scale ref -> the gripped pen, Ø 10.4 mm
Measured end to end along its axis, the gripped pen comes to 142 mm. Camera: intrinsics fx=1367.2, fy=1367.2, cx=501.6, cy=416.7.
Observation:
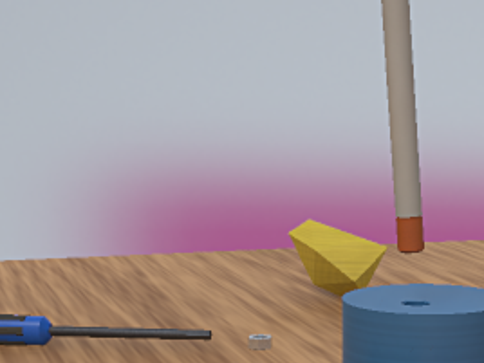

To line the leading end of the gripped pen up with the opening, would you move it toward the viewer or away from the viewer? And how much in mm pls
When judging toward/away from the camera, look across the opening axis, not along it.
Unclear from this view: somewhere between 9.0 mm toward and 7.0 mm away. A closer look or another angle would help.
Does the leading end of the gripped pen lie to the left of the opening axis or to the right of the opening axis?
left
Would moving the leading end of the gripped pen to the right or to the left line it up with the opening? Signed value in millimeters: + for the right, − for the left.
+2.0
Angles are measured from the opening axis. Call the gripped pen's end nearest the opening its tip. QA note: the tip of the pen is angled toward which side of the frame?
Right
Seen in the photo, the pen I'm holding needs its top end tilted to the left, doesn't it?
No
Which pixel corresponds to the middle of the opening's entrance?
(416, 303)
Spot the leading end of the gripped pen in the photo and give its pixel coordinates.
(411, 251)
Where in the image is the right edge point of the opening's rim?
(430, 303)
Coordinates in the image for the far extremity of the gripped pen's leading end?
(411, 250)
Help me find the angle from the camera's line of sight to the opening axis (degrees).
79
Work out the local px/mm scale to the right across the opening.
2.5
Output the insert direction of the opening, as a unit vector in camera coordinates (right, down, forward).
[-0.02, 0.96, 0.26]
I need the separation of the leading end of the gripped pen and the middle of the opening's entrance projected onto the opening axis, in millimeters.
20.0
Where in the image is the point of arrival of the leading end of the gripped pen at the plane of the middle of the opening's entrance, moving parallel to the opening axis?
(411, 301)
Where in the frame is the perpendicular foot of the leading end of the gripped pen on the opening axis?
(416, 252)
